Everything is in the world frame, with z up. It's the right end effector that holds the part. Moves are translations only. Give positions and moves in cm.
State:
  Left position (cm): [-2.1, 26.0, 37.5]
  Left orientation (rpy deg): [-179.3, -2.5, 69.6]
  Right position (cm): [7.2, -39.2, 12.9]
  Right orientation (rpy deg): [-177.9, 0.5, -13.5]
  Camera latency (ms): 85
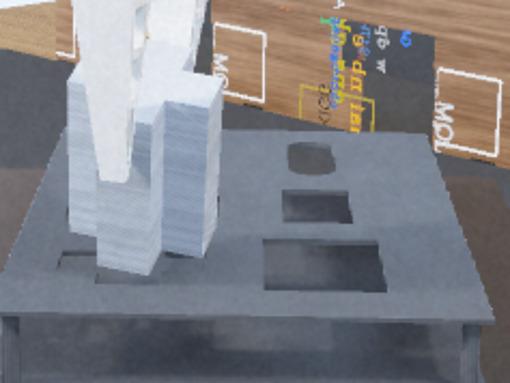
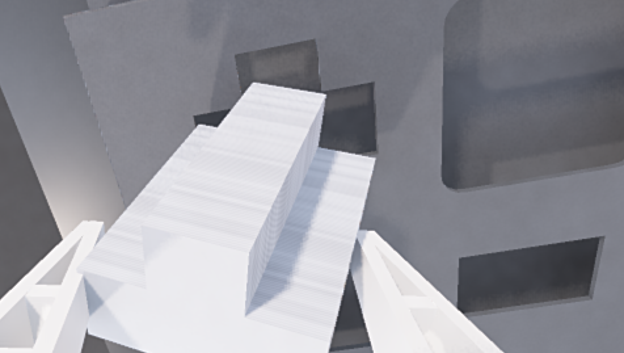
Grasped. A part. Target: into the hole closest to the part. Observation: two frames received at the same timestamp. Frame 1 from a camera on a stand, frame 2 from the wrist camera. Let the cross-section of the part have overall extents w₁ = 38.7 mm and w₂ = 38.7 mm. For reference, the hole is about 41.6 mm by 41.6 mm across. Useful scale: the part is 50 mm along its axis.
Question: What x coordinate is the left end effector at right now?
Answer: -2.1 cm
